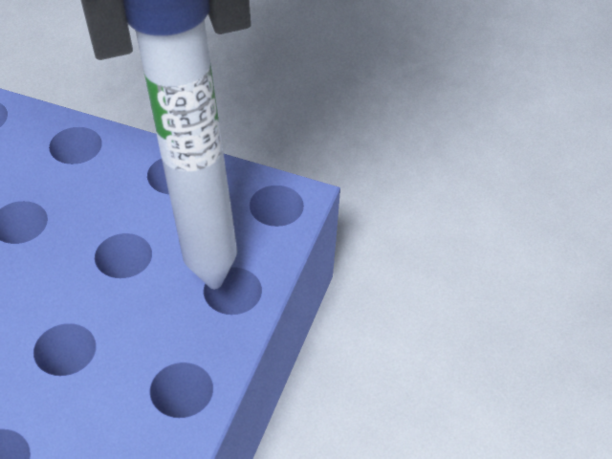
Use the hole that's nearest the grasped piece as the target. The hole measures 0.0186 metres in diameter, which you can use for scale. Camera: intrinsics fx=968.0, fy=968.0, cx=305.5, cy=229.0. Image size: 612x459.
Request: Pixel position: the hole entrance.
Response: [232, 290]
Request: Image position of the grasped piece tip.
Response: [215, 283]
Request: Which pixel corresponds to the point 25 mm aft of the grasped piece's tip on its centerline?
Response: [205, 230]
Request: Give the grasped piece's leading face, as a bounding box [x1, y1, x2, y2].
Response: [208, 278, 221, 289]
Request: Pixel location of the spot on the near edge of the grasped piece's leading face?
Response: [215, 289]
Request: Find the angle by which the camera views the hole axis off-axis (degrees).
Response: 36
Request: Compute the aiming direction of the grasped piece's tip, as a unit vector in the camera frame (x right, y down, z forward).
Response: [0.04, 0.68, 0.74]
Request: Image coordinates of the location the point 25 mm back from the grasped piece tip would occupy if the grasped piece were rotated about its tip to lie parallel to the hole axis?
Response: [211, 233]
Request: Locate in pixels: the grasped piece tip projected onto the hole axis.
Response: [232, 287]
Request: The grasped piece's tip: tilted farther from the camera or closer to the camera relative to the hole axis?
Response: closer
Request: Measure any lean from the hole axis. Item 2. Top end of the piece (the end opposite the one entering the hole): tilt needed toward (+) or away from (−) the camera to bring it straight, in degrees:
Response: 3°
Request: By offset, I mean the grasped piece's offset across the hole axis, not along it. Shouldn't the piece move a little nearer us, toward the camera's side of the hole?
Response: Yes
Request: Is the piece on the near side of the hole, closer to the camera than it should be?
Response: No
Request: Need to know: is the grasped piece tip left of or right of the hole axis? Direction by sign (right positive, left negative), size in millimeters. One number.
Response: -5
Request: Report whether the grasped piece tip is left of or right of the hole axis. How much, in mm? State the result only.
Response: 5 mm left
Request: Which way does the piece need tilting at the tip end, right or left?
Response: Left
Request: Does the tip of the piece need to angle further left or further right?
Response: Further left
